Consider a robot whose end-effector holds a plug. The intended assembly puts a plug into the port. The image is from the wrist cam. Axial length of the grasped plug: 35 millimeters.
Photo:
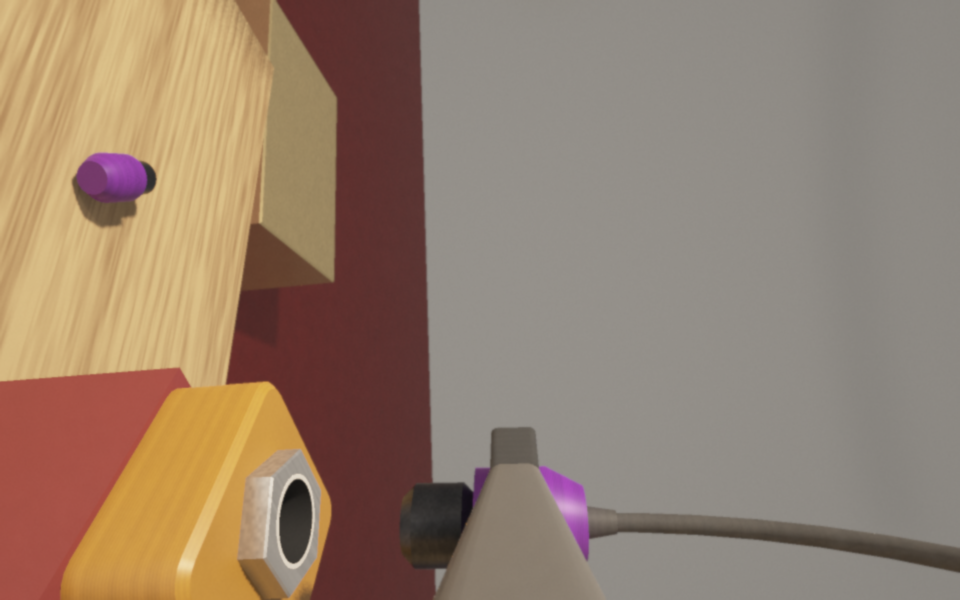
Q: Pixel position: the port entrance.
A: (296,520)

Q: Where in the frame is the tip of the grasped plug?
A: (404,525)

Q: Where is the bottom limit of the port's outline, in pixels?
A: (294,563)

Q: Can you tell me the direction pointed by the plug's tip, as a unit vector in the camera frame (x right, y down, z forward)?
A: [-1.00, 0.03, 0.05]

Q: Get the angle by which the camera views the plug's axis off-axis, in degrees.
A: 80

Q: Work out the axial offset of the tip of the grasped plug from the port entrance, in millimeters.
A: 23

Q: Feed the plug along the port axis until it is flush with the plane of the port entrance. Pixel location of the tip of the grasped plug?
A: (290,530)

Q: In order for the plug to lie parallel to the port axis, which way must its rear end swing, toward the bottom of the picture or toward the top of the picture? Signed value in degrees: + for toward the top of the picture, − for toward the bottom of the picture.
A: +2

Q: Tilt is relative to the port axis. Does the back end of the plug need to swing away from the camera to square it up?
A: No

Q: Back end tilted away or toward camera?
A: away

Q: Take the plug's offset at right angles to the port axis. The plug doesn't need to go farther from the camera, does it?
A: Yes, it does.

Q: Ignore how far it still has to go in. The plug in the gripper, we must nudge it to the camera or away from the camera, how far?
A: Away from the camera, 3 mm.

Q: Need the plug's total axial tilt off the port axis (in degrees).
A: 5
